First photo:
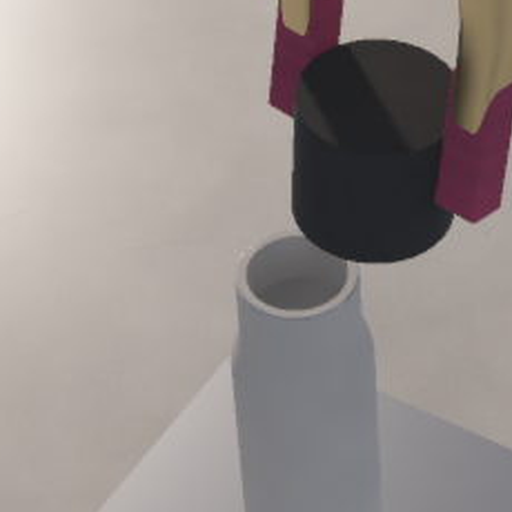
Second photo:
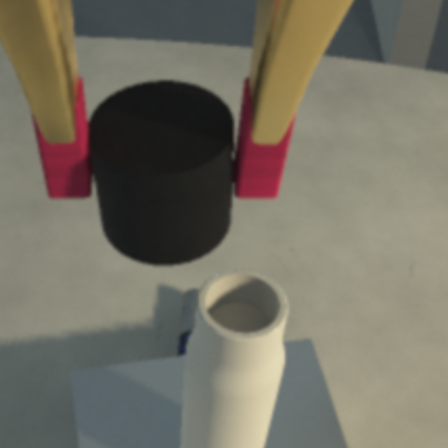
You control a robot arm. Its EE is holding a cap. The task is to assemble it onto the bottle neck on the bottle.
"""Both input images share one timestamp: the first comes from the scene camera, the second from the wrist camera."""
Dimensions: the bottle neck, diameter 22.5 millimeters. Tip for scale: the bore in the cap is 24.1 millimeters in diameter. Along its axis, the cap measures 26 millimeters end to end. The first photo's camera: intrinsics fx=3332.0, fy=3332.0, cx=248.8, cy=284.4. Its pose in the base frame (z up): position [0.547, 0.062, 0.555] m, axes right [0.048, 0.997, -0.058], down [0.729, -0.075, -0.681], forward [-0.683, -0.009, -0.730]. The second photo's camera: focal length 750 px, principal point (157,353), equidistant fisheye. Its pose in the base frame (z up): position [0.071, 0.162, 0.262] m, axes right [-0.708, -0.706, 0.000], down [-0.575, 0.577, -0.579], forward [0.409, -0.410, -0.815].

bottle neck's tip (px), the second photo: (242,302)
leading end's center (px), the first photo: (373,206)
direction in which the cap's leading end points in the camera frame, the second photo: [0.05, 0.54, 0.84]
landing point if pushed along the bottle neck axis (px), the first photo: (378,321)
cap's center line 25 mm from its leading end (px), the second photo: (160,127)
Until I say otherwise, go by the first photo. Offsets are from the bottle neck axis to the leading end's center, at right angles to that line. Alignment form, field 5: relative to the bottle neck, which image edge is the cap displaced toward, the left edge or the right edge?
Right edge
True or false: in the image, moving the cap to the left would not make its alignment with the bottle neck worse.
True
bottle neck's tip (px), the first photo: (297,272)
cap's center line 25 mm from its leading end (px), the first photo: (379,99)
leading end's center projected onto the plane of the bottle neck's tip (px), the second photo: (165,303)
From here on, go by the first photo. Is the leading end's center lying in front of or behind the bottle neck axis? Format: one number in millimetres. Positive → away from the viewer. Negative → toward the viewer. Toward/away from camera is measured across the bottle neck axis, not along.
-13.0
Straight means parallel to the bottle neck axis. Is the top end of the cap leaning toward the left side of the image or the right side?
Right side
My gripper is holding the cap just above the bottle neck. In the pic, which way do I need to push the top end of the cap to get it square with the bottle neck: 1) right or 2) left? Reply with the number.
2
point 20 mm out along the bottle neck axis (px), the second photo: (250,246)
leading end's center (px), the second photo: (166,216)
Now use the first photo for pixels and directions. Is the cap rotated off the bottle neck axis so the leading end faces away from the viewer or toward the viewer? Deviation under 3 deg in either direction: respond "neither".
neither
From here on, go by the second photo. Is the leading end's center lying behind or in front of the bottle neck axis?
in front
